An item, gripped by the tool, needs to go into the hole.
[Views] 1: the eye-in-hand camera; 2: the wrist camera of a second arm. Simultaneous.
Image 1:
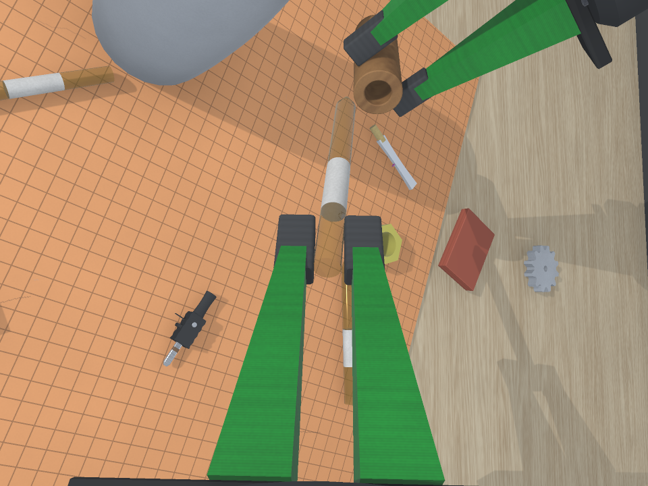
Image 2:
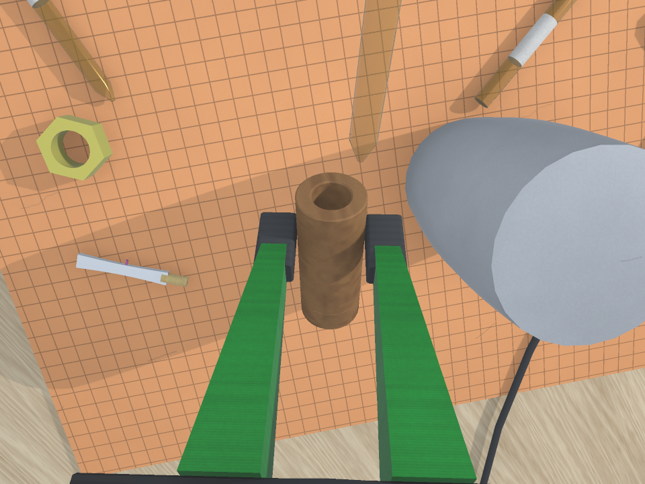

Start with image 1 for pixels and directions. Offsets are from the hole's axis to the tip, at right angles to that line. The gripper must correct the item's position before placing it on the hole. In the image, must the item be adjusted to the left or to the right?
To the right
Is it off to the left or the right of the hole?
left
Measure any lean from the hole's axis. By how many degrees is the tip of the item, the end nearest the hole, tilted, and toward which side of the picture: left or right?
2.3° to the right
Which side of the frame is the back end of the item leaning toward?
Left
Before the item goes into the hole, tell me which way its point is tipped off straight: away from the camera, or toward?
Away
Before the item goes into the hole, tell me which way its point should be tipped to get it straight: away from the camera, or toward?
Toward
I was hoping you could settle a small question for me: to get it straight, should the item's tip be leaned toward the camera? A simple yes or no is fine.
Yes
